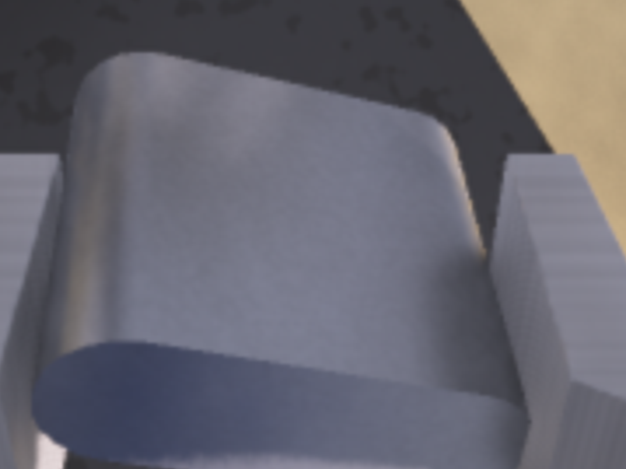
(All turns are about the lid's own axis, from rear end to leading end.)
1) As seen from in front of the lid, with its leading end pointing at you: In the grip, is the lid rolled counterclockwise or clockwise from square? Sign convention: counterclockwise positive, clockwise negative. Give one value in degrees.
+18.1
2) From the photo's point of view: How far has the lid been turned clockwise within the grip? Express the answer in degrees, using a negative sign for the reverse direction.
+18.1
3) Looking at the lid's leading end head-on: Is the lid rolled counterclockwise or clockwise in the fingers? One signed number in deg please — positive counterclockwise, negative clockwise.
+18.1
